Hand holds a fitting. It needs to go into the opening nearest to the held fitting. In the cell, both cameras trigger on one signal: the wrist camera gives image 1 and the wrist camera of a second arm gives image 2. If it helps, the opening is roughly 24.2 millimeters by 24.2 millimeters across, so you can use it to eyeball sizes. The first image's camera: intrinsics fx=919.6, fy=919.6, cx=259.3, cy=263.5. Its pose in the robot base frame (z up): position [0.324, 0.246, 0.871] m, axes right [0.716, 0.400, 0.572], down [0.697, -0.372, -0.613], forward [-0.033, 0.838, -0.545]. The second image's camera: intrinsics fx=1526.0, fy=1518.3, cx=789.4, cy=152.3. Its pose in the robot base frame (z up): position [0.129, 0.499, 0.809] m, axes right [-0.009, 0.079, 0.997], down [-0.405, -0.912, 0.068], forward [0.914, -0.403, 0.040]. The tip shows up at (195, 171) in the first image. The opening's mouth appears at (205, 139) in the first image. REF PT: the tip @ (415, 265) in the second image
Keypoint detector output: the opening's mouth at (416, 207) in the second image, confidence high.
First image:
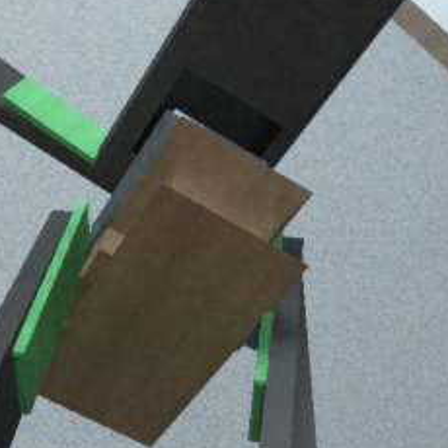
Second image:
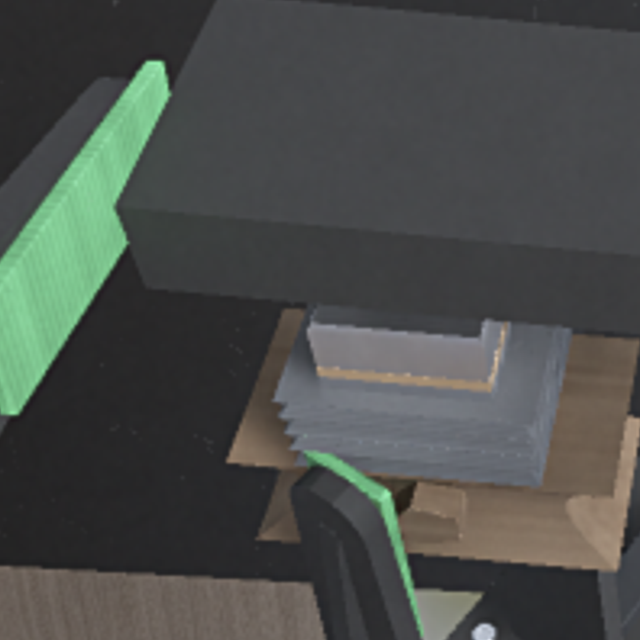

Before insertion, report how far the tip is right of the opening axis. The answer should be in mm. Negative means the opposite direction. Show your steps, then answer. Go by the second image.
Tip at (415, 265), opening at (416, 207)
Gap along the axis ≈ 11.2 mm
Pushed straight in, it lands at (404, 205)
Its miss has a component of 11.2 px left
Scale that way ≈ 8.73 px/mm
Offset = 11.2 / 8.73 = 1.3 mm
Answer: -1.3
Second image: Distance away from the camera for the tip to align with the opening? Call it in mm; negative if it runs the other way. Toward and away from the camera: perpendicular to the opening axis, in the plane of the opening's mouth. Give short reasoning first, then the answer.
The second image: tip at (415, 265), opening at (416, 207)
The first image: tip at (195, 171), opening at (205, 139)
Let g be the gap along the axis, d the offset away from the second image's camera, and s the offset to the right in the second image
s ≈ -1.3 mm
In the second image it looks 7.1 mm out along the axis: 0.67 g - 0.74 d = 7.1
In the first image it looks 6.9 mm out along the axis: 0.51 g + 0.54 d - 0.67 s = 6.9
Solving: g = 11.2 mm, d = 0.6 mm
Answer: -0.6
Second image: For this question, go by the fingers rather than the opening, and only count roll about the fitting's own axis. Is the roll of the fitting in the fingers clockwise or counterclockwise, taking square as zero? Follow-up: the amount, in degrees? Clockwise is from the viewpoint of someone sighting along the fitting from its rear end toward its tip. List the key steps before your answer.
Across its tip, its midline runs from (334, 257) to (496, 272)
Square in the fingers, that would run from (353, 229) to (479, 301)
So it's rolled about 28° clockwise
Answer: 28° clockwise
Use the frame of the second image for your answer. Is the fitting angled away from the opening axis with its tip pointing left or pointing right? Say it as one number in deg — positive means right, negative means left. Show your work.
Tip at (415, 265)
30 mm back along its center line: (442, 401)
If it were straight, that would be at (440, 401)
The difference has a component of 1.7 px right
At about 7.49 px/mm, that's 1.7 / 7.49 = 0.2 mm
Its rear end leans asin(0.2 / 30) = 0° that way
Answer: 0
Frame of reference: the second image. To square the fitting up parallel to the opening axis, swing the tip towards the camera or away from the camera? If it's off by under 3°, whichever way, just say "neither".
neither
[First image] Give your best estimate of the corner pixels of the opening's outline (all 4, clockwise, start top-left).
(184, 66), (284, 126), (225, 204), (130, 151)
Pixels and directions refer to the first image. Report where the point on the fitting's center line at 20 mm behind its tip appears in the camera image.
(181, 226)
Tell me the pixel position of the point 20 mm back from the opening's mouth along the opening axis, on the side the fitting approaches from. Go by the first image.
(192, 189)
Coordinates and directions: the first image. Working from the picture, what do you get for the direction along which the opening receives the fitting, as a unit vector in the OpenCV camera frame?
[0.08, -0.61, 0.79]
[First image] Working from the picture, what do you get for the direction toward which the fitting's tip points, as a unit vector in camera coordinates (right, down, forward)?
[0.08, -0.60, 0.79]
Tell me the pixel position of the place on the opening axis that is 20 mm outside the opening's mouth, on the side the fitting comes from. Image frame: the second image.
(434, 309)
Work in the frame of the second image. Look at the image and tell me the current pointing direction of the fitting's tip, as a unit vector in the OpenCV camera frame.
[0.06, -0.68, -0.73]
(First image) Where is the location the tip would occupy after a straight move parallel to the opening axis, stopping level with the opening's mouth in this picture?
(202, 143)
